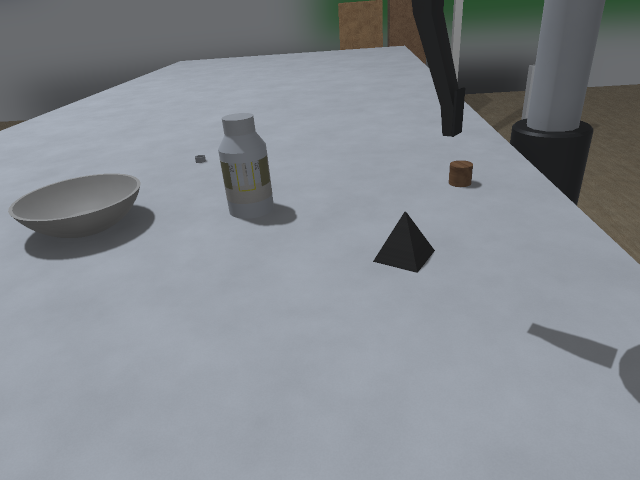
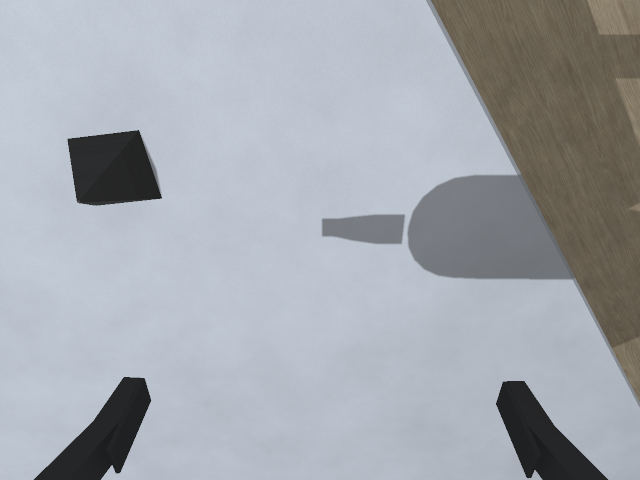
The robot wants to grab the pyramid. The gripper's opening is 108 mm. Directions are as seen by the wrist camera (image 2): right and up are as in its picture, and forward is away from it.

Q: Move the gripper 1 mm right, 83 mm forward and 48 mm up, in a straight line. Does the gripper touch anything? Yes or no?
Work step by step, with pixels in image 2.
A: Path of the gripper's tip: [323, 390] to [324, 236]
Height above the table: 107 mm to 11 mm
Nothing is in the way.
Answer: No
